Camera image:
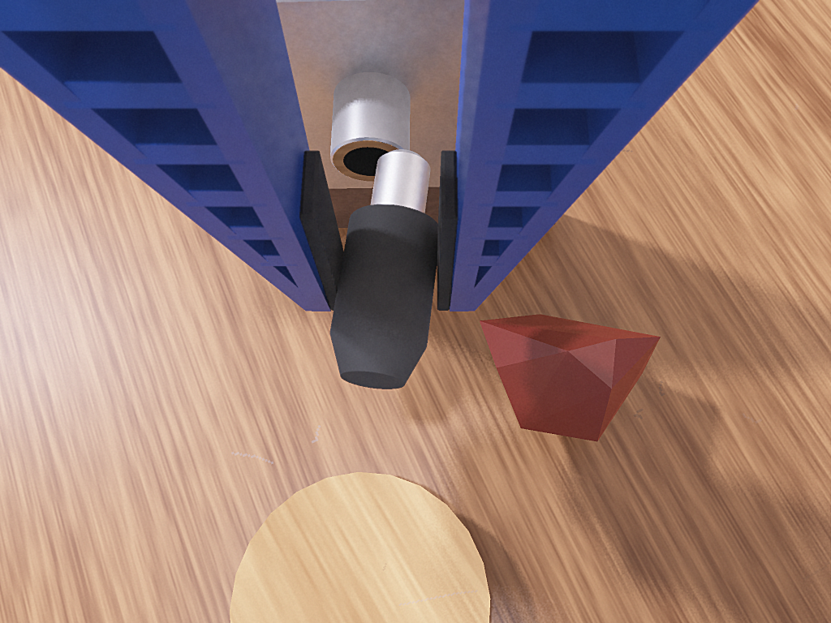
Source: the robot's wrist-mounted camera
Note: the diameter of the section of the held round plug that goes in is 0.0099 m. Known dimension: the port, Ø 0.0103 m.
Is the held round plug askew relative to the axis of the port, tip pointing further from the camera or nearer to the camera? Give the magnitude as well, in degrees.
0 degrees
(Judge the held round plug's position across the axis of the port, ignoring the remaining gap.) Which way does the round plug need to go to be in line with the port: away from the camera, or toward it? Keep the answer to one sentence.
It needs to go away from the camera.
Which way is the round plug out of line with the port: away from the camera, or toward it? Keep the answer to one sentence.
It is out of line toward the camera.
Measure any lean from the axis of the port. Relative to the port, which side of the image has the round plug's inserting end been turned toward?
Right
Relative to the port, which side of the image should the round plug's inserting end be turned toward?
Left
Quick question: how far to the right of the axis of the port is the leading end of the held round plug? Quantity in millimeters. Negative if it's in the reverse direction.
6.6
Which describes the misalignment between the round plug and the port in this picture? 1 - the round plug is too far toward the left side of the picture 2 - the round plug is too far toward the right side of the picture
2
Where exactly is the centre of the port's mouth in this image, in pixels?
(370, 161)
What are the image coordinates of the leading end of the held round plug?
(404, 160)
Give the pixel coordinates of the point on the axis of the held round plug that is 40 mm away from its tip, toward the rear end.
(374, 366)
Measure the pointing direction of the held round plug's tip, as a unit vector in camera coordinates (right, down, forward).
[0.12, -0.93, 0.35]
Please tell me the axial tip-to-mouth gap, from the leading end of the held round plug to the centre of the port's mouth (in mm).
2.6 mm
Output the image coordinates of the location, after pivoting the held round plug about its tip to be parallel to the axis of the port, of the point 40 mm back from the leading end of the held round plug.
(402, 368)
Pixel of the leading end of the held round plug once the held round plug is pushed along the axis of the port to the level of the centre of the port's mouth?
(405, 148)
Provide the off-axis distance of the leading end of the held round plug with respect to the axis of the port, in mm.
8.3 mm
